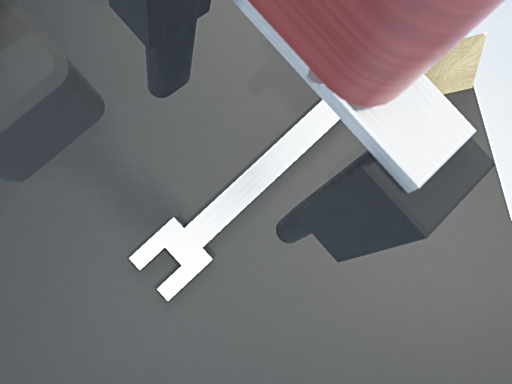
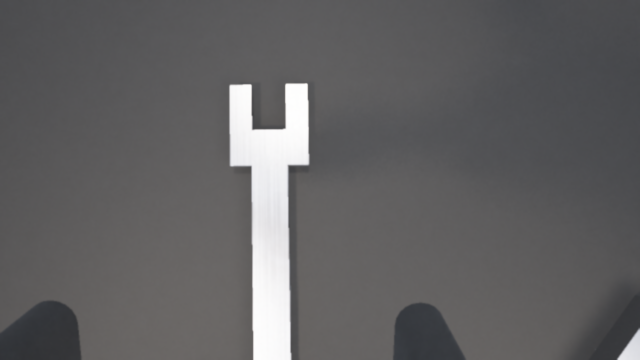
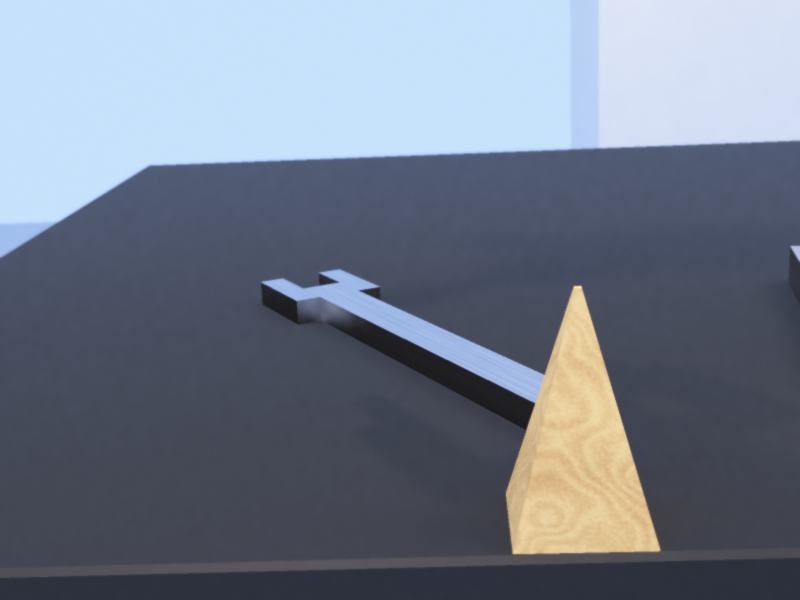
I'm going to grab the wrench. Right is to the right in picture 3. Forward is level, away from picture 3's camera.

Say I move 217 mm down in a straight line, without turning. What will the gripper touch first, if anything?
The table
